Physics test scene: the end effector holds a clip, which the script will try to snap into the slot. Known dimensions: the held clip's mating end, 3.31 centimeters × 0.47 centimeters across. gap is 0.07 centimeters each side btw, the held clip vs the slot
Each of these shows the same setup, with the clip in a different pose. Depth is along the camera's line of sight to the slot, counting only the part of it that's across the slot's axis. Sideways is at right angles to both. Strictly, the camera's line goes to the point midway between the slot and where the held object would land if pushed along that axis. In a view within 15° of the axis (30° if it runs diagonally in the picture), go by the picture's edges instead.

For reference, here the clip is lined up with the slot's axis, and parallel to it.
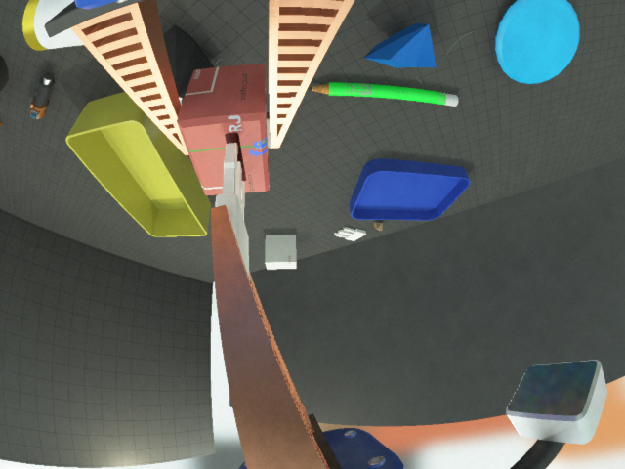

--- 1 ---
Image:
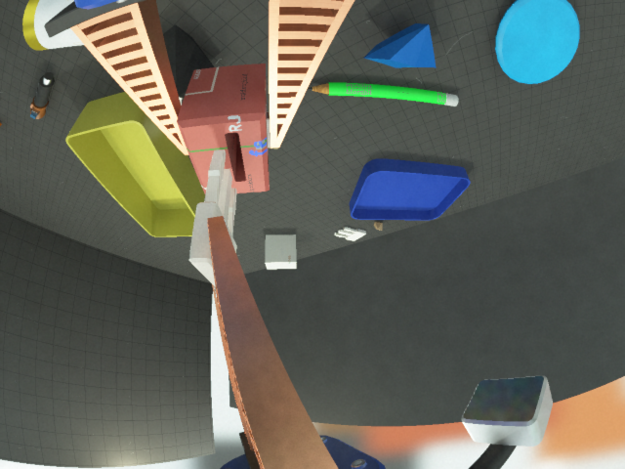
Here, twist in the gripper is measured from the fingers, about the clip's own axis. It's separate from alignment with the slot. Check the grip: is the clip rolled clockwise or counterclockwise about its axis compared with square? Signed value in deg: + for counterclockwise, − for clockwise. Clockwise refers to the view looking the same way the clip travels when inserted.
16
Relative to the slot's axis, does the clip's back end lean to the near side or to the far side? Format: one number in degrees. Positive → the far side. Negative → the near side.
0
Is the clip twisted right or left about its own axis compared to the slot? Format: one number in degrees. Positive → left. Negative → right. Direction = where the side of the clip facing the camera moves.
2
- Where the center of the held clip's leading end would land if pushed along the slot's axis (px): [227, 160]
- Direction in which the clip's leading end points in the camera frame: [-0.06, -0.90, 0.44]

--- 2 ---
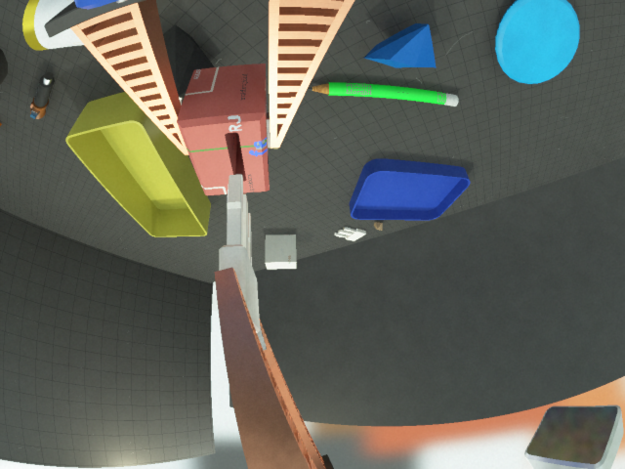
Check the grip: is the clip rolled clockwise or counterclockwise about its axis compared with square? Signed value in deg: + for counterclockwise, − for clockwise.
0
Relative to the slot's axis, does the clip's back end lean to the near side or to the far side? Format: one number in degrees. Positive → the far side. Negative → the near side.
0
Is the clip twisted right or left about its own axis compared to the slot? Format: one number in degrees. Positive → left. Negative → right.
0
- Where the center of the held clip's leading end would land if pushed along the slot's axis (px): [242, 148]
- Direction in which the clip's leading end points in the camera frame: [-0.12, -0.90, 0.41]

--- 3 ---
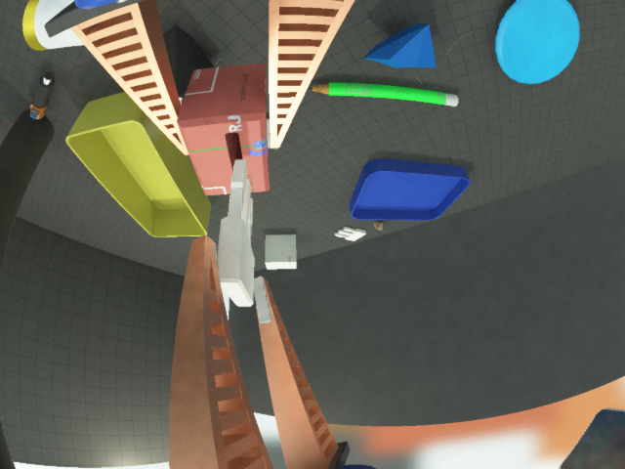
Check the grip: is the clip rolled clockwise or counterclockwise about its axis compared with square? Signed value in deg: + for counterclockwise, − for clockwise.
-19
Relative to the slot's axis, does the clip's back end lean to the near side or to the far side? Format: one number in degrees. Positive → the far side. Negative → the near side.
0
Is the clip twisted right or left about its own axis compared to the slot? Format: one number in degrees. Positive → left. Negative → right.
0
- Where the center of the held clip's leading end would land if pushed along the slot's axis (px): [245, 157]
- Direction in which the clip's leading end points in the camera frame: [-0.05, -0.90, 0.44]

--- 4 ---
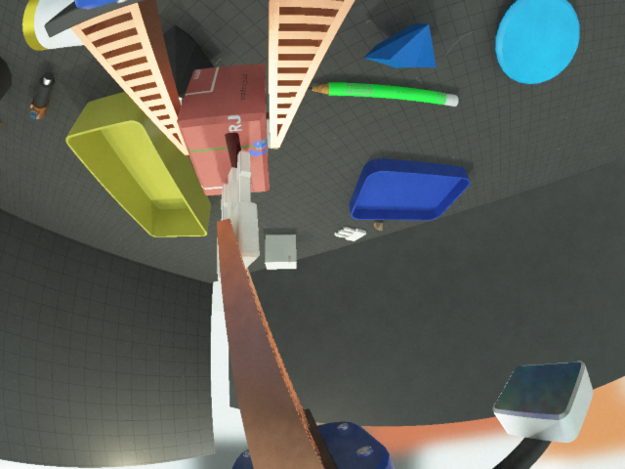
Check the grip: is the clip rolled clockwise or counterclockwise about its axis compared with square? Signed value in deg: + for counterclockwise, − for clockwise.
-26
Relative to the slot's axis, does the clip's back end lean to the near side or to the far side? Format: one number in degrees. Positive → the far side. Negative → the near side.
2
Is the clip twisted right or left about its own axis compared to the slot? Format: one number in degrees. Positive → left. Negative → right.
-26
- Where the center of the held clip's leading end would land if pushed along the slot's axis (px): [234, 168]
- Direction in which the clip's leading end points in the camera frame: [-0.13, -0.91, 0.38]

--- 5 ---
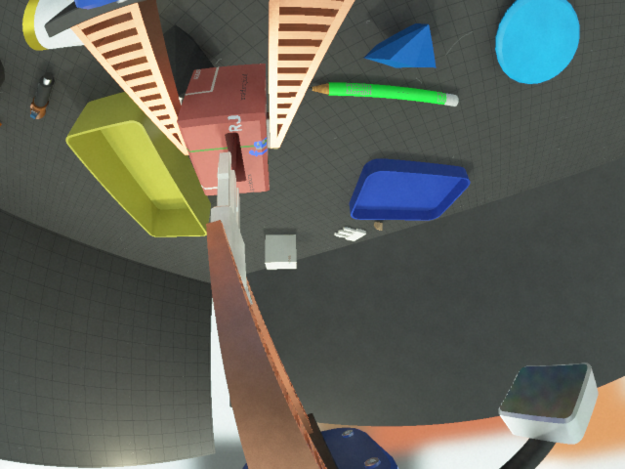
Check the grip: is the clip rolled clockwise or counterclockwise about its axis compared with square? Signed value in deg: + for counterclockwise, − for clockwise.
0
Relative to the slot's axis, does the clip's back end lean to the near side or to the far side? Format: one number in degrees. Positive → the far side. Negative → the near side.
1
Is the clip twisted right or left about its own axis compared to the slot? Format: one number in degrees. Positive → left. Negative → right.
0
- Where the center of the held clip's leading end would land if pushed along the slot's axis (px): [231, 162]
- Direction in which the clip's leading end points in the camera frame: [-0.14, -0.91, 0.38]

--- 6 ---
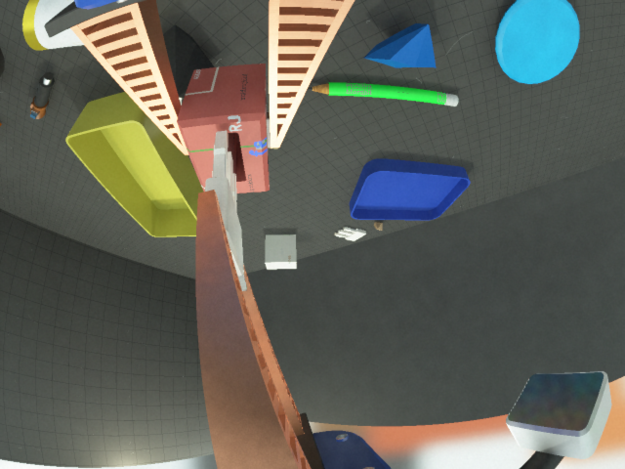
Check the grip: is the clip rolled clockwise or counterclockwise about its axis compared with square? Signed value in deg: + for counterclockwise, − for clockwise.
0
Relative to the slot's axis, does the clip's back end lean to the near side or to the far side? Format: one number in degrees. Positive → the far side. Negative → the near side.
-3
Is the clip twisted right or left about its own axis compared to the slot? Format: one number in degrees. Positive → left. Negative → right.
0
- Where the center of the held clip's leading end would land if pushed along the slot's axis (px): [227, 152]
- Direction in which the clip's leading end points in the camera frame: [-0.17, -0.88, 0.45]

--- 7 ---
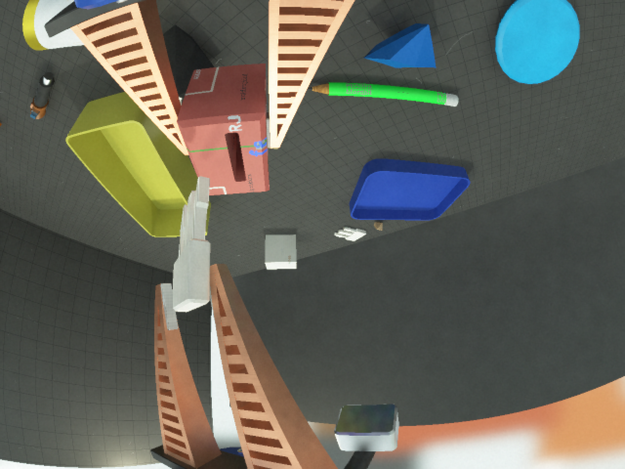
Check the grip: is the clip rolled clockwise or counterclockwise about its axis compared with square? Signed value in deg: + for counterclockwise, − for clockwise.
23
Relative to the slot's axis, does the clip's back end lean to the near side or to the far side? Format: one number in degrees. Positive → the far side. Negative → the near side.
4
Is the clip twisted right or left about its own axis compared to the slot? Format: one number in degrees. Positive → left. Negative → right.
-31
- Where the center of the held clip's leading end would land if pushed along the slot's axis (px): [199, 164]
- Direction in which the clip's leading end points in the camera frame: [-0.08, -0.93, 0.36]
